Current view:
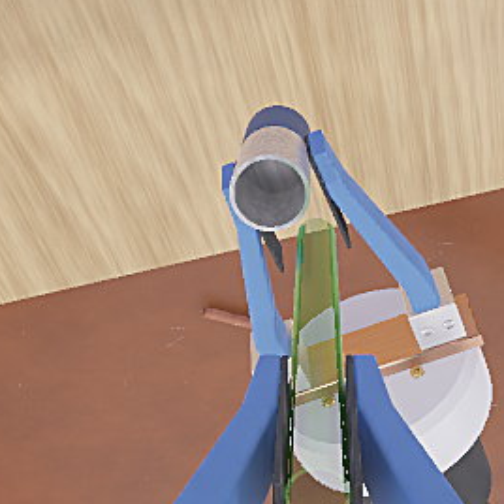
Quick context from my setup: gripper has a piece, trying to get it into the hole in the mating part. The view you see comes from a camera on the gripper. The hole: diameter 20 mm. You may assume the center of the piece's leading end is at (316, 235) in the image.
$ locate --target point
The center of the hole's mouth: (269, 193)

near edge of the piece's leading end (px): (317, 217)
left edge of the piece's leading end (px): (297, 234)
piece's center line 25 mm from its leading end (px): (316, 272)
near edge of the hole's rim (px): (271, 159)
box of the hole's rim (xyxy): [233, 159, 305, 227]
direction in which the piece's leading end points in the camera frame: [-0.02, -0.40, 0.91]
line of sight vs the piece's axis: 22°
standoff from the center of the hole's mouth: 1.5 mm
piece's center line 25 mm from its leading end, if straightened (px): (316, 272)
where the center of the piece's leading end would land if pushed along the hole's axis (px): (316, 233)

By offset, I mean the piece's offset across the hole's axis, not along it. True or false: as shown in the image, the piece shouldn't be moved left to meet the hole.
False

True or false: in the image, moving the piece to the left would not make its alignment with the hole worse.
True

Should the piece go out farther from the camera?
No

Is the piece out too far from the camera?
Yes
